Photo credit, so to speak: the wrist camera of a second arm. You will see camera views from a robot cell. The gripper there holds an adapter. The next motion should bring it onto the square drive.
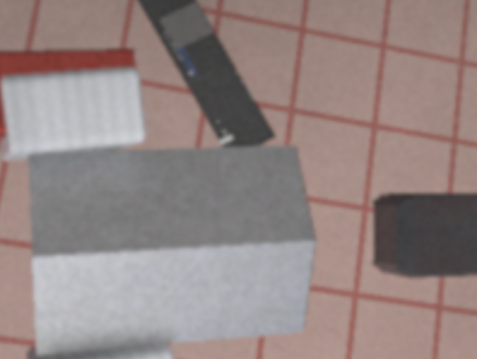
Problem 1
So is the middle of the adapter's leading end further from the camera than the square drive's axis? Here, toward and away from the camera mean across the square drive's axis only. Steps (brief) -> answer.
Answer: Leading end at (286, 236), square drive at (384, 234)
Gap along the axis ≈ 18.1 mm
Pushed straight on, it lands at (404, 235)
Its miss has a component of 20.4 px nearer to the camera
Scale that way ≈ 2.74 px/mm
Offset = 20.4 / 2.74 = 7.4 mm
=> No
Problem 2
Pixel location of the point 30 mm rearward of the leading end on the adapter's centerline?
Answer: (66, 249)
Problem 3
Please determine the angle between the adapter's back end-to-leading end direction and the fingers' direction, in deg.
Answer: 7°
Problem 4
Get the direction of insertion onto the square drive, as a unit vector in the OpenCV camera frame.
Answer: [0.95, 0.00, 0.31]
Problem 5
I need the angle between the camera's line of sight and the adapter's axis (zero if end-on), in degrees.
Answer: 74°
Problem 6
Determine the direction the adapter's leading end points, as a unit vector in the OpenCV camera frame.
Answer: [0.96, -0.04, 0.28]
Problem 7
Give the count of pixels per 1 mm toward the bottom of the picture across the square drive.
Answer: 6.5
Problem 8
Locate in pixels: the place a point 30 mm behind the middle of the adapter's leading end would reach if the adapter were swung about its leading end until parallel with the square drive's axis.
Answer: (66, 239)
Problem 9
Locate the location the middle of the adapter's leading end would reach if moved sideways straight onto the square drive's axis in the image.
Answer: (271, 235)
